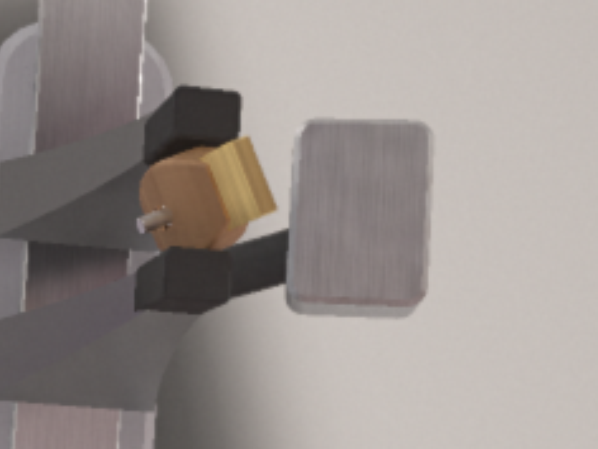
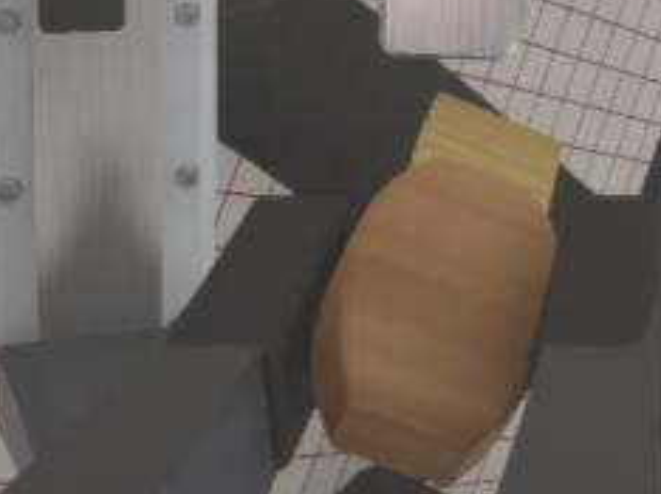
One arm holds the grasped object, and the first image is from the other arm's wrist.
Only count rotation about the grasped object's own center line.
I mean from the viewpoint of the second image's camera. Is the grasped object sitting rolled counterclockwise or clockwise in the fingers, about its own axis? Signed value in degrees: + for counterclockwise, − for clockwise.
-27
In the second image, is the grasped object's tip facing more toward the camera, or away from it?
Away
